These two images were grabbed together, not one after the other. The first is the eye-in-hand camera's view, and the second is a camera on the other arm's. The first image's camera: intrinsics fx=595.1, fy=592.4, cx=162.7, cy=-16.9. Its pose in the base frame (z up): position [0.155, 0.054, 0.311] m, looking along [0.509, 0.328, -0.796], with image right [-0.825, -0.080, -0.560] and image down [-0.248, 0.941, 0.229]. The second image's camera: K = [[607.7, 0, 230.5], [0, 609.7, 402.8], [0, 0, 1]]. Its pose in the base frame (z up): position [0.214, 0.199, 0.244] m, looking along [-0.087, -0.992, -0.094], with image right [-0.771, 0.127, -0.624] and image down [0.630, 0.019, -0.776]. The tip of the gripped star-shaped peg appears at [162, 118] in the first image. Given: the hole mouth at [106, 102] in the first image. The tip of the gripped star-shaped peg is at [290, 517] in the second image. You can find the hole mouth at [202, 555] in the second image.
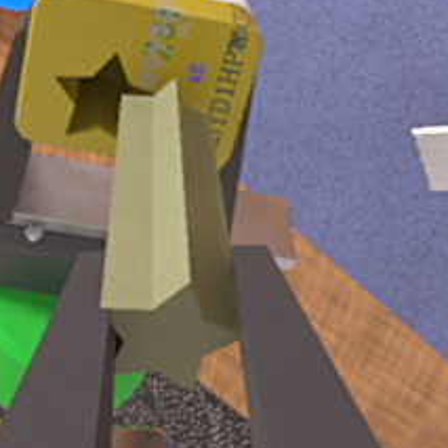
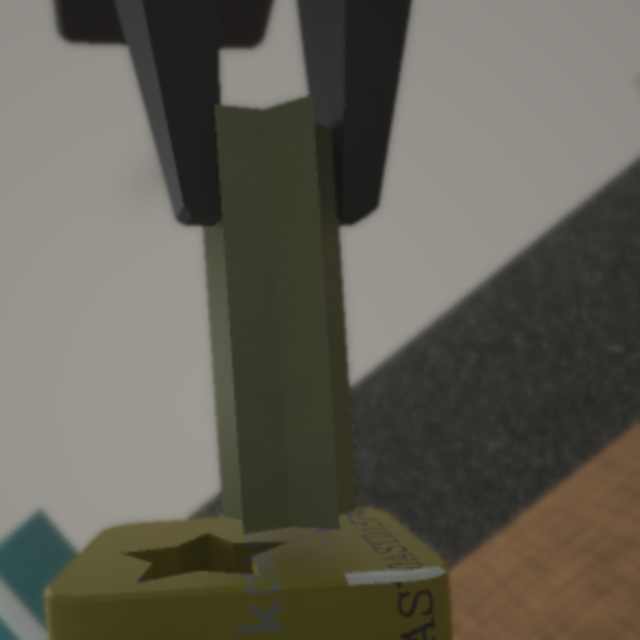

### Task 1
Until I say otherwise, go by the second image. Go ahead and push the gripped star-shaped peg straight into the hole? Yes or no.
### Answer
No. Twist the gripped star-shaped peg 4° counterclockwise, as seen from its back end. Shift the gripped star-shaped peg 11.8 mm left and 1.1 mm closer to the camera. Then slide it straight in.
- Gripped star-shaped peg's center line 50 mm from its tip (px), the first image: [167, 332]
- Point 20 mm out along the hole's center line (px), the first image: [97, 160]
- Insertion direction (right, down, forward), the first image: [-0.01, -0.33, 0.94]
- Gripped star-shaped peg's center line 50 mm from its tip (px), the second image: [264, 136]
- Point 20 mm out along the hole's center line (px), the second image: [192, 402]
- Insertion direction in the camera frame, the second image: [0.07, 1.00, 0.03]
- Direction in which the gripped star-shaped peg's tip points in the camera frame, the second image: [0.07, 1.00, 0.03]
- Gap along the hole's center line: 4.0 mm
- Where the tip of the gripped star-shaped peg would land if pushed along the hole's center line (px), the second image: [291, 547]
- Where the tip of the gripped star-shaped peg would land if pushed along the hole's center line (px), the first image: [161, 108]
